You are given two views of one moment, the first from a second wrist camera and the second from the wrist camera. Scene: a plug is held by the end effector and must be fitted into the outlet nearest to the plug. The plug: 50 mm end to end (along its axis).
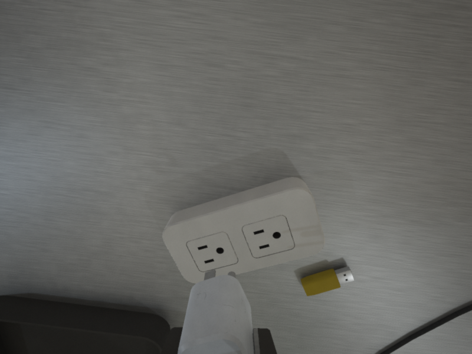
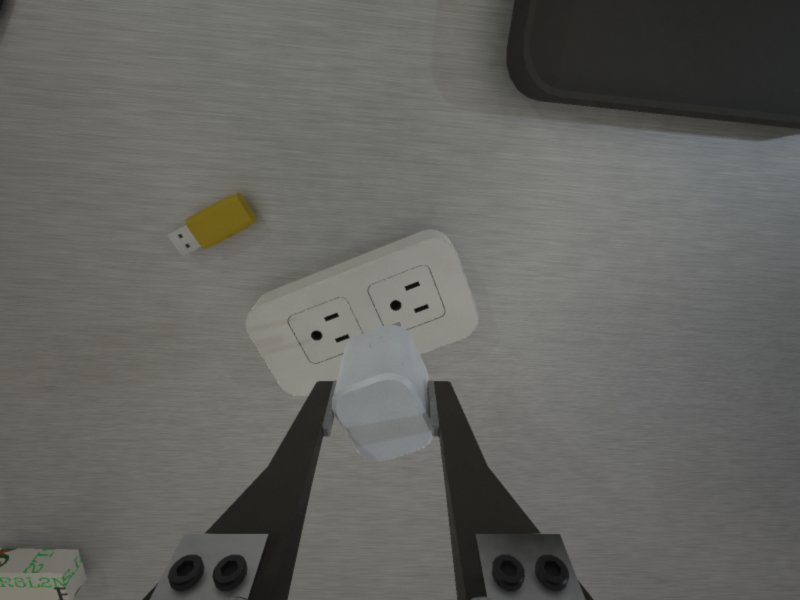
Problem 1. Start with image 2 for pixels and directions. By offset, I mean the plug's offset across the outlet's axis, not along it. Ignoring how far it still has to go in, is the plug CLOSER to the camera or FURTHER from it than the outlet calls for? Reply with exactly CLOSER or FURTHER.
FURTHER
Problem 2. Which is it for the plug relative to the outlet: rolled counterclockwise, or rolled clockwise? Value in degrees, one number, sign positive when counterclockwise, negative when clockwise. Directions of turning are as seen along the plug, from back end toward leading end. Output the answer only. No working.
1
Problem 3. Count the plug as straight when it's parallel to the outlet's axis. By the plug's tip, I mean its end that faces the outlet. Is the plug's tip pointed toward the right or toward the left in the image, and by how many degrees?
Toward the right, 3°
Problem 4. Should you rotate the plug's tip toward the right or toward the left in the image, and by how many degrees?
Toward the left, 3°
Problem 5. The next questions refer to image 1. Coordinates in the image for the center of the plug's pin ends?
[222, 276]
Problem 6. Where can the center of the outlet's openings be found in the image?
[212, 252]
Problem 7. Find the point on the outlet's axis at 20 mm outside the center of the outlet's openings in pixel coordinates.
[208, 272]
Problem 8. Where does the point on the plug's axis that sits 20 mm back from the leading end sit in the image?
[220, 304]
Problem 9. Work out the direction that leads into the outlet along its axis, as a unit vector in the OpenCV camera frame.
[0.04, -0.36, 0.93]
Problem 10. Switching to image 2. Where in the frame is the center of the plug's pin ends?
[388, 341]
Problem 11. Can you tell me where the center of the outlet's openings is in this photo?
[407, 301]
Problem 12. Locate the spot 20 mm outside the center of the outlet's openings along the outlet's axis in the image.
[410, 318]
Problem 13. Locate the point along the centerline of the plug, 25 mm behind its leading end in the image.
[386, 375]
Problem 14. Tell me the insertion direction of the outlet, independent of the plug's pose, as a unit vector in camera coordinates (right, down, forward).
[-0.05, -0.38, 0.92]
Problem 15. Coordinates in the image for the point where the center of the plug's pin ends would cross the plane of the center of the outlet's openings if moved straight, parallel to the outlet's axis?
[386, 313]
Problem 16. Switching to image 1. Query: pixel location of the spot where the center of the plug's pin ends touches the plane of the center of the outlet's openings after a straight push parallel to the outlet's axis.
[226, 246]
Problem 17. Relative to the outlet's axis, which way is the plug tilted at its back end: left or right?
right
